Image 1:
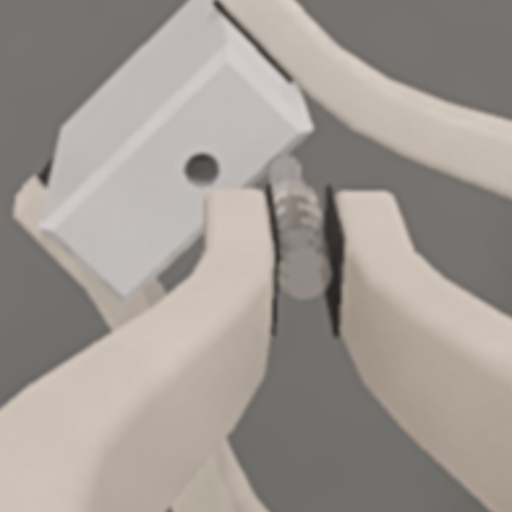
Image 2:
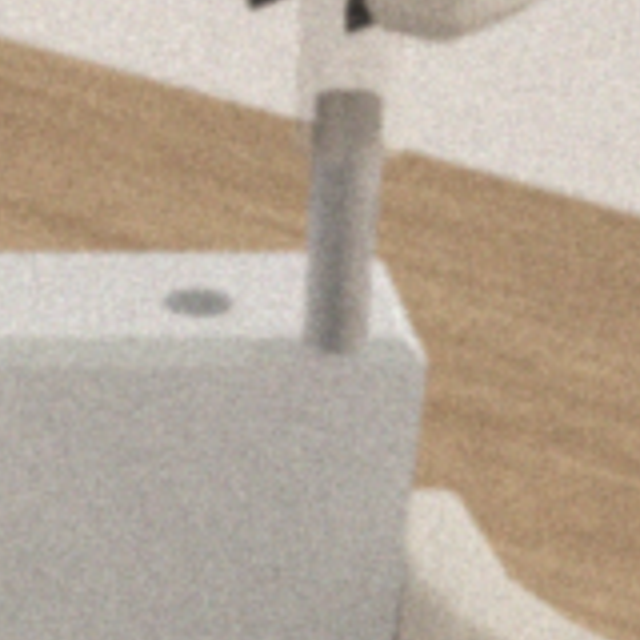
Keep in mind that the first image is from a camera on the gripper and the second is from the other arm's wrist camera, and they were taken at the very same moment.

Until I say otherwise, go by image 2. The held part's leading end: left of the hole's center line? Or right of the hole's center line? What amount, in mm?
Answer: 9.2 mm right

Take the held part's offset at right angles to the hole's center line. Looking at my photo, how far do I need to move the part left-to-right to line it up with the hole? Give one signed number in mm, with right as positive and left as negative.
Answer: -9.2 mm

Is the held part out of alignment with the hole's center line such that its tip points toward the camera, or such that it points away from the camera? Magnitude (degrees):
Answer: 1° away

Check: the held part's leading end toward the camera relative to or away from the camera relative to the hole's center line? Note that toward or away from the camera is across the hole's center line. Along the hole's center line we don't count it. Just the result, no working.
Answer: Toward

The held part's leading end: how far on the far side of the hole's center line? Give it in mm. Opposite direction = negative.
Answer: -6.2

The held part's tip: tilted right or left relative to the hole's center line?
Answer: Right
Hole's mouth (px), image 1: (201, 170)
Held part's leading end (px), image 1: (284, 169)
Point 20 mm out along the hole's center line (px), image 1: (206, 221)
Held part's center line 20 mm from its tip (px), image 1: (294, 225)
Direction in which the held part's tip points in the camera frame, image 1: [0.02, -0.36, 0.93]
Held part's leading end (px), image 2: (335, 341)
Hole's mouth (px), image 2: (198, 302)
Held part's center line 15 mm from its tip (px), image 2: (348, 120)
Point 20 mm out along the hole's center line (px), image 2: (216, 13)
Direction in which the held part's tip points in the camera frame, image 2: [0.04, 0.87, 0.49]
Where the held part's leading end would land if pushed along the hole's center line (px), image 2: (334, 349)
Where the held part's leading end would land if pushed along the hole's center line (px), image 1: (284, 168)
